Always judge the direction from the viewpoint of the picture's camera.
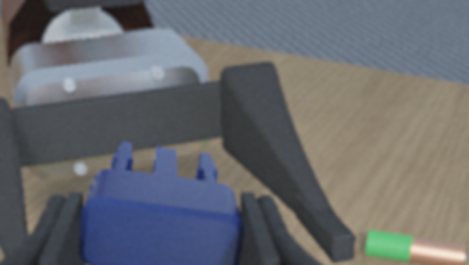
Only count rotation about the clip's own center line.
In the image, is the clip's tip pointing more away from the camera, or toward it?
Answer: Away
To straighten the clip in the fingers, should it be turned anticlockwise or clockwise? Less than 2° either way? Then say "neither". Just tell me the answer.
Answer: Anticlockwise
